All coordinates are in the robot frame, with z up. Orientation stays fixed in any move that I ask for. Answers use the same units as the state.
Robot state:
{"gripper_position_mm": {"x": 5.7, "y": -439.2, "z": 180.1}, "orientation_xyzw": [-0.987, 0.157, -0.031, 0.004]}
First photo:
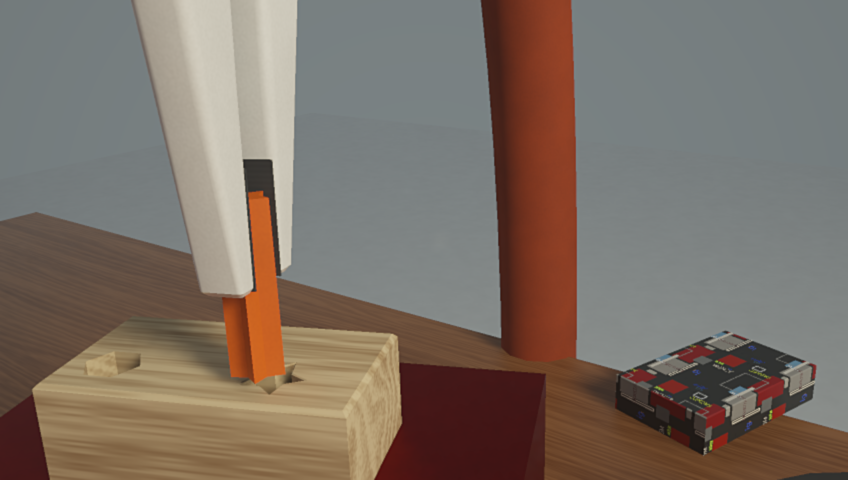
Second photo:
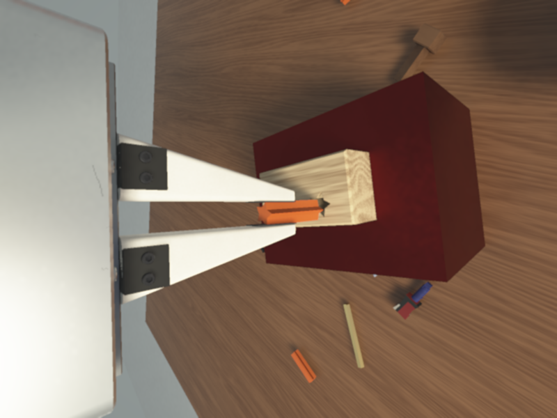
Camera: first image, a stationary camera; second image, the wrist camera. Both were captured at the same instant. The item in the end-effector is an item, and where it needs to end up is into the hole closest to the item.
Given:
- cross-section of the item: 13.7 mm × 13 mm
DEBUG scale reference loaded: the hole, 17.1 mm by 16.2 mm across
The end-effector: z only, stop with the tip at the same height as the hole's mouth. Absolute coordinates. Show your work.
Now at {"x": 5.7, "y": -439.2, "z": 180.1}
Move by {"x": 0.0, "y": 0.0, "z": -3.0}
x: 5.7 + 0.0 = 5.7
y: -439.2 + 0.0 = -439.2
z: 180.1 - 3.0 = 177.1
=> {"x": 5.7, "y": -439.2, "z": 177.1}

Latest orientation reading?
[-0.987, 0.157, -0.031, 0.004]

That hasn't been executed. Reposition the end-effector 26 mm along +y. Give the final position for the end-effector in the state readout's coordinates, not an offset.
{"x": 5.7, "y": -413.2, "z": 180.1}
